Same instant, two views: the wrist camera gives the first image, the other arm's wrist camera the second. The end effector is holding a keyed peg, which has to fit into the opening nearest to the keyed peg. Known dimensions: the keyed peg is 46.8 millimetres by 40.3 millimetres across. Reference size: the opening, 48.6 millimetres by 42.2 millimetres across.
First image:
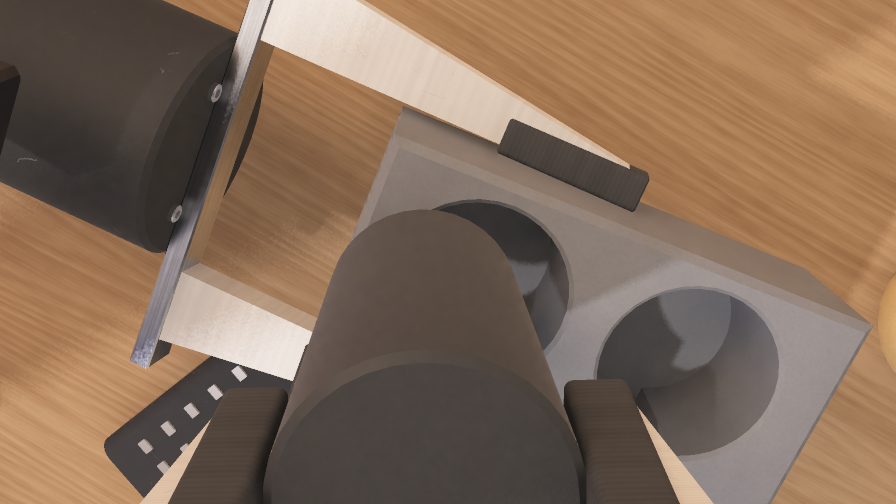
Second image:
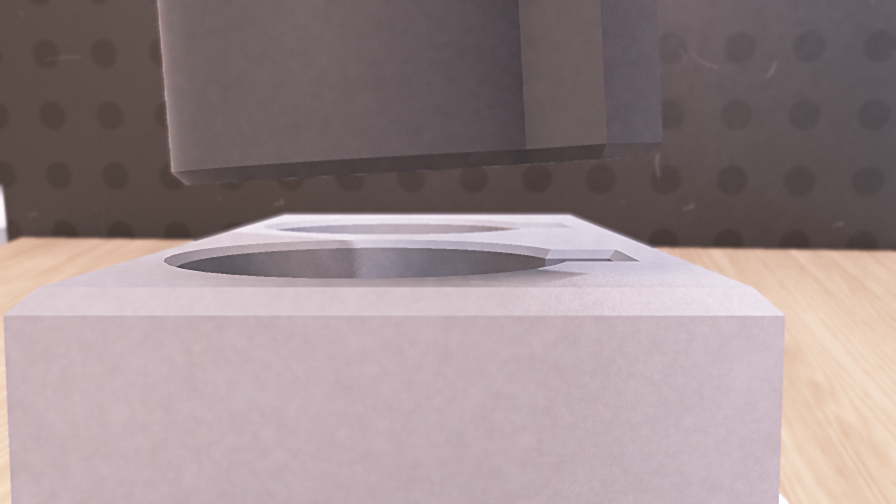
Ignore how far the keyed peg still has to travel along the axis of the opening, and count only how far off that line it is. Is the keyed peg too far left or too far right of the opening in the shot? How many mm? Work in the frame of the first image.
Left, 11.5 mm
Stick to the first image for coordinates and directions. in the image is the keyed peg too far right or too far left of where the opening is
too far left
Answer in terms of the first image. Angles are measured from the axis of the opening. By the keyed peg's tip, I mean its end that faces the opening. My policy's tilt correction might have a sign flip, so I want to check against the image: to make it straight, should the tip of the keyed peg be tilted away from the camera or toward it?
The tip should be tilted toward the camera.
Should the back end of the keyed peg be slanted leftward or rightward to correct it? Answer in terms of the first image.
It should be slanted leftward.
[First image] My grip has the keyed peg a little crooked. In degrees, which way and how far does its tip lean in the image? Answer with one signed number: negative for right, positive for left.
2°
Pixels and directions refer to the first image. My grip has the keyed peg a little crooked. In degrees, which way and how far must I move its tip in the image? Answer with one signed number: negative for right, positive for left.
-2°
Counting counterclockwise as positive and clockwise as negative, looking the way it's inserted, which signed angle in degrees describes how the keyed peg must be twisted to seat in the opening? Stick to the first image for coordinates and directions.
36°
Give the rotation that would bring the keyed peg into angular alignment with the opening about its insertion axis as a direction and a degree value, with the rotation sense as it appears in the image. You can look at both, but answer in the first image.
anticlockwise 36 deg
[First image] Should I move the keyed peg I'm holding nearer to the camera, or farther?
I should move it farther.
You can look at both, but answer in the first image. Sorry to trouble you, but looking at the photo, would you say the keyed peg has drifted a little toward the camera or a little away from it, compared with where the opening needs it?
toward
